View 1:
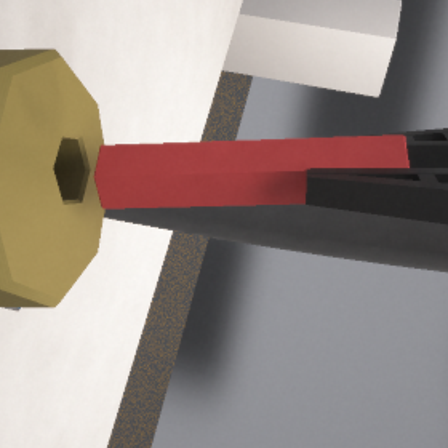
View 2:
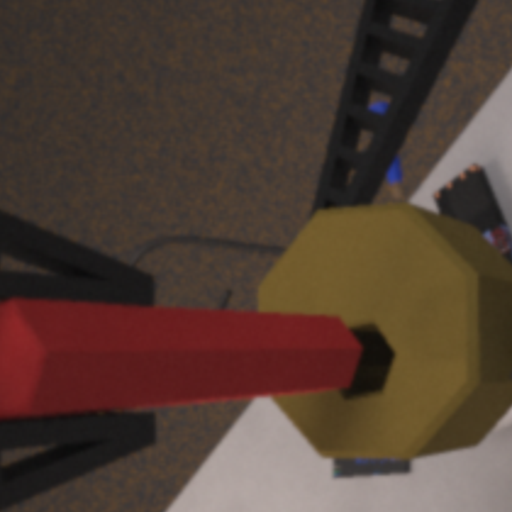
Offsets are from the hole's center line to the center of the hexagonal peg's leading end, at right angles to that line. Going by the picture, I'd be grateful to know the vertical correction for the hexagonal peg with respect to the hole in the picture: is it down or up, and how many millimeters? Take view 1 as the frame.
Up, 2 mm

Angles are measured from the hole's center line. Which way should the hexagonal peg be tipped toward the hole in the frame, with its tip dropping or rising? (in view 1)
rising

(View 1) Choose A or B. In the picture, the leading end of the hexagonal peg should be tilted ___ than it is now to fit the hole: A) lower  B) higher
B
